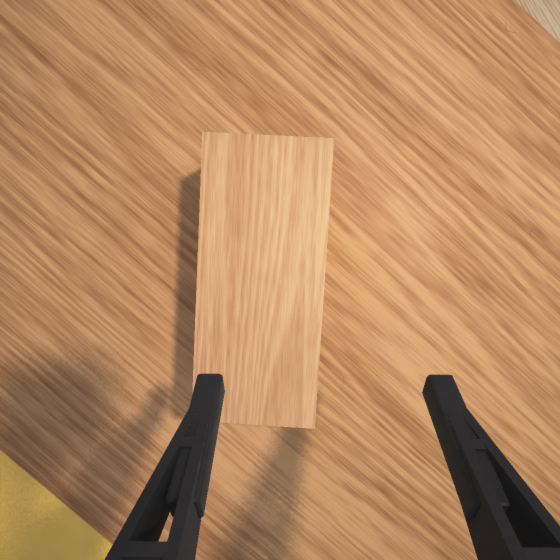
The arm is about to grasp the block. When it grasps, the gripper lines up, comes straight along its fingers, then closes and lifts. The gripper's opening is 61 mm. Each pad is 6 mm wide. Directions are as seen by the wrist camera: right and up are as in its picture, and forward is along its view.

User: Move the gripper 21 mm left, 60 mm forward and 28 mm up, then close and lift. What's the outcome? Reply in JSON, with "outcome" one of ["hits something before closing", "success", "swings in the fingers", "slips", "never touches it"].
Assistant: {"outcome": "success"}

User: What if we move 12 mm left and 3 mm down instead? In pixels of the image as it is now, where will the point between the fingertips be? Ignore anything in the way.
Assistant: (285, 394)

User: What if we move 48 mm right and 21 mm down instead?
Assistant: (481, 451)
